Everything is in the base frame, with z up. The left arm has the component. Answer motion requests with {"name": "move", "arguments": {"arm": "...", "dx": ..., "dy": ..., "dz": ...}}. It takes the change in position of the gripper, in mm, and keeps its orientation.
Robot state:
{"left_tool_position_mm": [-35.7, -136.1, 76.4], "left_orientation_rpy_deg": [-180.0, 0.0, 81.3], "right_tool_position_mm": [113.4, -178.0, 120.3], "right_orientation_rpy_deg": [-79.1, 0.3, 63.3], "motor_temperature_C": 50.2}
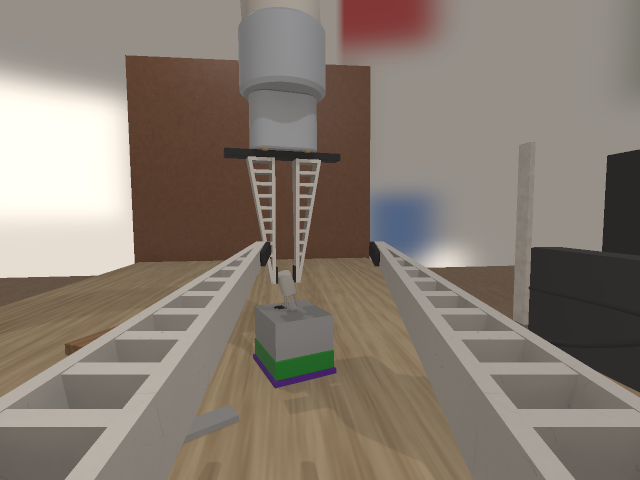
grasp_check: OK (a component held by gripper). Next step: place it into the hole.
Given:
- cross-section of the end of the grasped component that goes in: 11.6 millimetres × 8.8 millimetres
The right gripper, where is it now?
[113.4, -178.0, 120.3]
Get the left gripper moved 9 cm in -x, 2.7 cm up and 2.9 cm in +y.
{"name": "move", "arguments": {"arm": "left", "dx": -90.0, "dy": 29.0, "dz": 27.0}}
